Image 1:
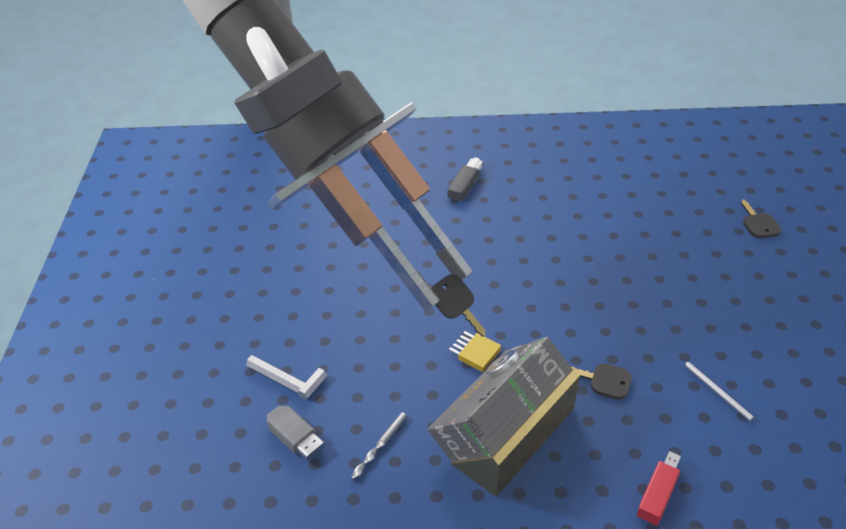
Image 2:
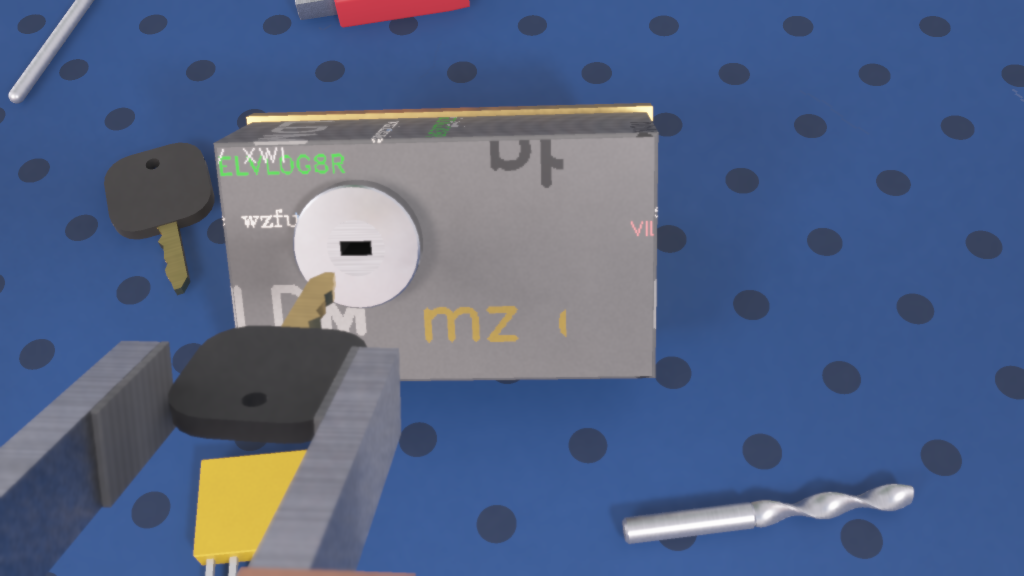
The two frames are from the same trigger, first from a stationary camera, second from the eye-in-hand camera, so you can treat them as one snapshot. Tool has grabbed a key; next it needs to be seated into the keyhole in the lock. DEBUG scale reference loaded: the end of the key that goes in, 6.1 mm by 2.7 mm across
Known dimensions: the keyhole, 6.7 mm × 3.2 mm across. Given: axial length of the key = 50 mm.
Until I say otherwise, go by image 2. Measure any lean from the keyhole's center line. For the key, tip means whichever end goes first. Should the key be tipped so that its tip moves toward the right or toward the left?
Its tip should move toward the left.

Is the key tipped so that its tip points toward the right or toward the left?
Its tip points toward the right.

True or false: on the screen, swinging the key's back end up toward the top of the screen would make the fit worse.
False

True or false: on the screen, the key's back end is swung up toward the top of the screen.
False

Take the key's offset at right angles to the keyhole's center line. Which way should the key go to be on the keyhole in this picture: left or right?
right

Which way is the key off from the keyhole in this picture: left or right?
left

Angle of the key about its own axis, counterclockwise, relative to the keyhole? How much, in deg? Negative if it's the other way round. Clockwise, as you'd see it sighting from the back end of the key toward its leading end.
-2

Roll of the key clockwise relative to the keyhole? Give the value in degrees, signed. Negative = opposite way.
2
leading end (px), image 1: [483, 336]
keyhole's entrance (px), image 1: [501, 360]
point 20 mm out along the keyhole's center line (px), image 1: [484, 338]
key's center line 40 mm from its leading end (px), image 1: [448, 291]
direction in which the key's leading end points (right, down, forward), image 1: [0.62, 0.77, -0.11]
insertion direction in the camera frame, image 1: [0.60, 0.80, 0.07]
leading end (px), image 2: [330, 278]
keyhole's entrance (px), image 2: [355, 248]
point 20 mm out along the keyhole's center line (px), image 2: [336, 276]
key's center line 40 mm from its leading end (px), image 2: [264, 394]
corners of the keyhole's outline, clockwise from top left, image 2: [339, 241], [371, 240], [372, 255], [340, 256]
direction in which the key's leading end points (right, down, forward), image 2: [0.11, -0.46, 0.88]
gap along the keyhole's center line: 21.3 mm
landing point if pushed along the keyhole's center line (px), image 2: [351, 248]
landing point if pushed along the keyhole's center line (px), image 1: [502, 360]

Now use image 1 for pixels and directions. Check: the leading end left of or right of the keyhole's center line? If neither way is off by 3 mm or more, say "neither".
neither

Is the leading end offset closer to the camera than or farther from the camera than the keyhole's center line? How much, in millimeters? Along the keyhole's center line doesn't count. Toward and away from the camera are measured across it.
farther, 0.4 mm

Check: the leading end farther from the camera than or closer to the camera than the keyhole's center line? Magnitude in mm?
farther, 0.4 mm
